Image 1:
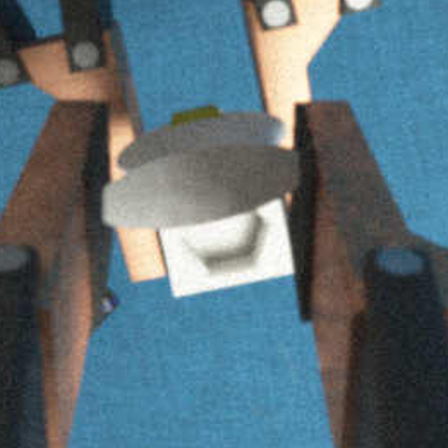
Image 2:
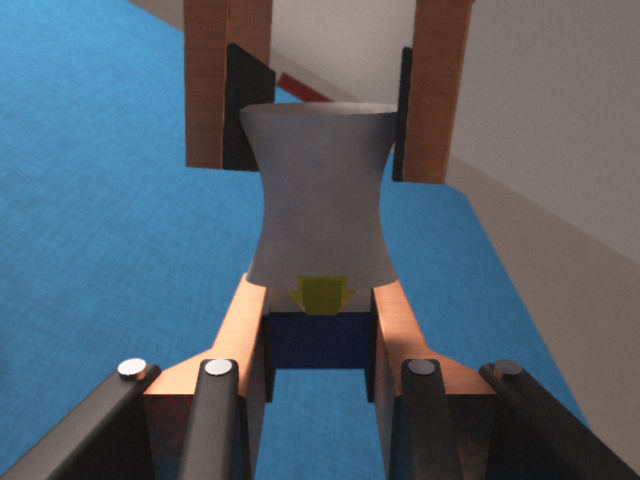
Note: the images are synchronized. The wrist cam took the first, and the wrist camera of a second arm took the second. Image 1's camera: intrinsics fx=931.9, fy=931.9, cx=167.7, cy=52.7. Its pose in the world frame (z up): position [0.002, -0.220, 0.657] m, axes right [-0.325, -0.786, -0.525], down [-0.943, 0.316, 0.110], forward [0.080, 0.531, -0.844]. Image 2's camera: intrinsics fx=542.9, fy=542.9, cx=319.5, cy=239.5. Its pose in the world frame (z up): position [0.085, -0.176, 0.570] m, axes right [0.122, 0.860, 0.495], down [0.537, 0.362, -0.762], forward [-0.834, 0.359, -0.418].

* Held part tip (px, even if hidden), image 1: (201, 140)
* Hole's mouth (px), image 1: (223, 231)
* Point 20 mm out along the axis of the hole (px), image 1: (226, 264)
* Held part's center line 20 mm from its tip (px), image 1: (201, 160)
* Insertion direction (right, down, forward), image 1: [0.03, -0.07, 1.00]
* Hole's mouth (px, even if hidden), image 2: (319, 264)
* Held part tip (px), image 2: (321, 302)
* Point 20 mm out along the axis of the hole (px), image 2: (319, 182)
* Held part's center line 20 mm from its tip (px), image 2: (321, 212)
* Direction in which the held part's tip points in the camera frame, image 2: [0.00, 0.91, 0.42]
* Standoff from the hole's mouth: 0.2 mm
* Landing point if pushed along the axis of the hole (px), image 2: (321, 303)
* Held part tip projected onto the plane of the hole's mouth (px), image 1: (201, 140)

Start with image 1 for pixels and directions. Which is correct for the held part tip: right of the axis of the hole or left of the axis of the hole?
Left

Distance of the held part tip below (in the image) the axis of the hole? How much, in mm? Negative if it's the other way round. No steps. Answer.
-16.8

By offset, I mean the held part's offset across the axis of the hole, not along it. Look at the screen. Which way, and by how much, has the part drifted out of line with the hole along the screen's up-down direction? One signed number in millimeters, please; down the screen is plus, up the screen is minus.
-16.8 mm

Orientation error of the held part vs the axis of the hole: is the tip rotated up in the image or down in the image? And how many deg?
0°

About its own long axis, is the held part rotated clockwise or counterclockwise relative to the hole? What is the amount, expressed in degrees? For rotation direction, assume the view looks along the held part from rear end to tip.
0°

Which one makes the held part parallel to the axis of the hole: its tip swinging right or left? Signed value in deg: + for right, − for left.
0

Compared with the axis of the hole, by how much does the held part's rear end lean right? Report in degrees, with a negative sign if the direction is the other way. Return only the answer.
0
